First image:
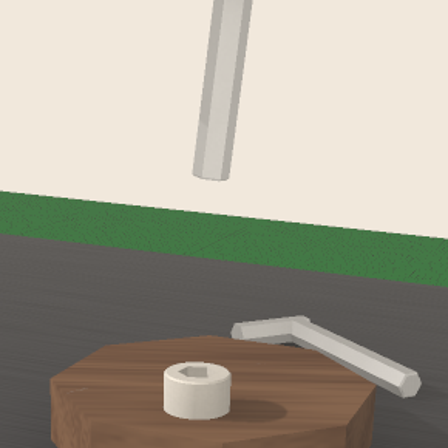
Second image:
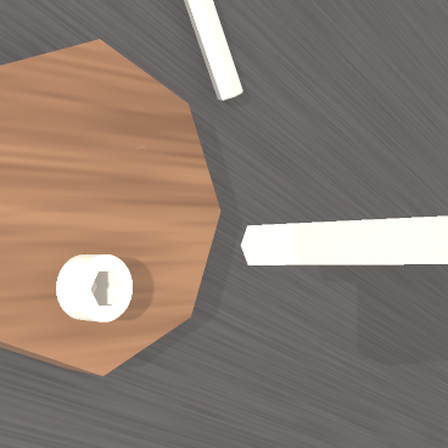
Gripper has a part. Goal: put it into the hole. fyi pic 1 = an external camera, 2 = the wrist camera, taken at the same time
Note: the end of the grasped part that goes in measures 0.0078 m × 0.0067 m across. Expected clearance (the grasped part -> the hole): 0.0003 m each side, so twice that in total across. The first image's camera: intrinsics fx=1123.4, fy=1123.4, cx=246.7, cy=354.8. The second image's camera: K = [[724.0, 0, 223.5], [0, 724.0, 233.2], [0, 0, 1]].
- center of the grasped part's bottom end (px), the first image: (210, 178)
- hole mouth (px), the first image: (197, 371)
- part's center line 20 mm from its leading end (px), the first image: (222, 80)
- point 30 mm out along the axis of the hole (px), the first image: (202, 232)
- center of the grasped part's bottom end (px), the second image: (252, 245)
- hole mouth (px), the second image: (107, 288)
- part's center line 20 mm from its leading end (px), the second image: (355, 242)
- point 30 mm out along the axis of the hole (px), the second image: (206, 293)
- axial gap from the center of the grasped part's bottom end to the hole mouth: 40 mm
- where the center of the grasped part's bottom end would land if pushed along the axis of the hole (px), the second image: (113, 247)
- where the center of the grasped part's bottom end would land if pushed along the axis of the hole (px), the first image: (204, 359)
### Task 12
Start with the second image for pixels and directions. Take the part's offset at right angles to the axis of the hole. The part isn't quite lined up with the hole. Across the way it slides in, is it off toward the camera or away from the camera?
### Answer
away
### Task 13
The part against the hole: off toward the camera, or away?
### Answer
away
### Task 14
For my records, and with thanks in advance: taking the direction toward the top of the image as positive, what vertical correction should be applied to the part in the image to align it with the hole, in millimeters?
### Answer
-9 mm
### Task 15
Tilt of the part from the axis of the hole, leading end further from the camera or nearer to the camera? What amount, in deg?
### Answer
5° nearer
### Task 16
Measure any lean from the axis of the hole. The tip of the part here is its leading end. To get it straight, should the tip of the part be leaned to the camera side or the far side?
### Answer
Lean it 5° to the far side.
